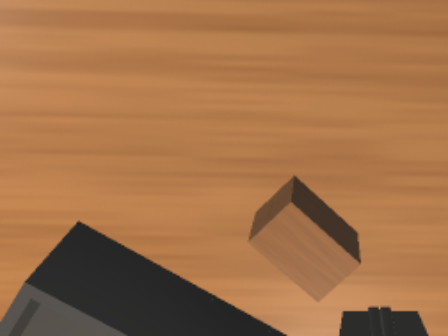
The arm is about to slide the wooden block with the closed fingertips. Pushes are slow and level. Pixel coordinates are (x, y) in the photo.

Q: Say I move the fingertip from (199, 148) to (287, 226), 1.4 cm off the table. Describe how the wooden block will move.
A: It slides along with almost no turn.
